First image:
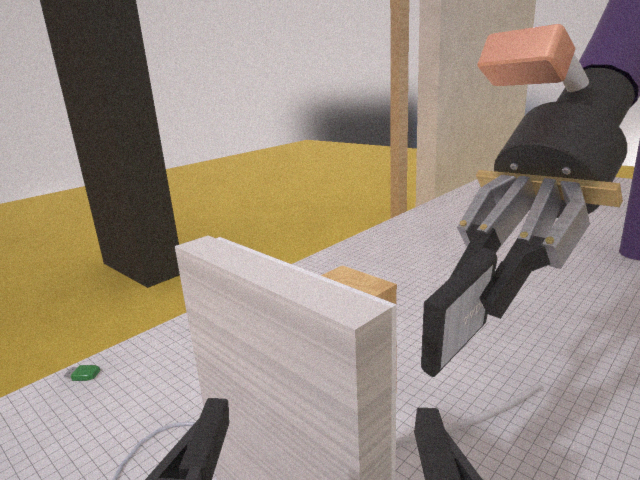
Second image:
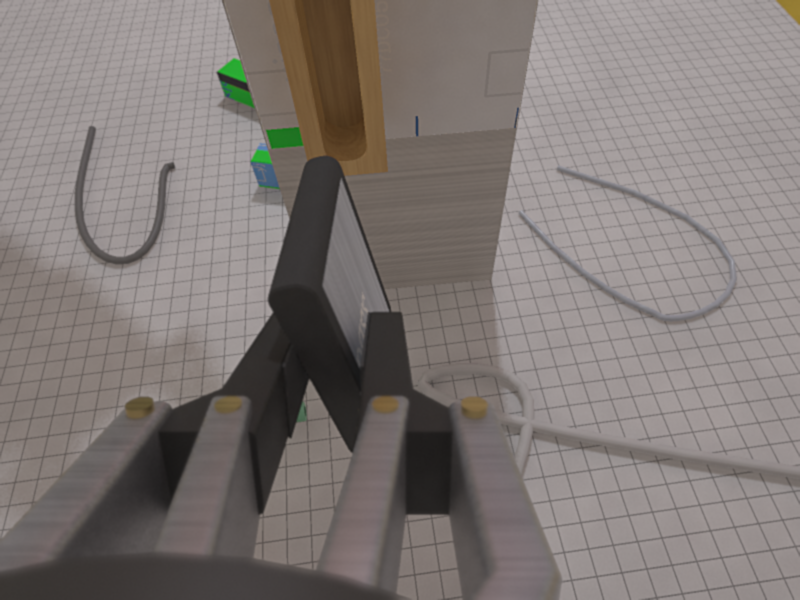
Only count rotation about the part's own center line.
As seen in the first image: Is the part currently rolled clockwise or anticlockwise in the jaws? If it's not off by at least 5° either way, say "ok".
clockwise

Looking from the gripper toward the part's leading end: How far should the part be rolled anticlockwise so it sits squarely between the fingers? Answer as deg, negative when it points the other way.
-14

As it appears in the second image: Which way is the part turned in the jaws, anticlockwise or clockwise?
anticlockwise
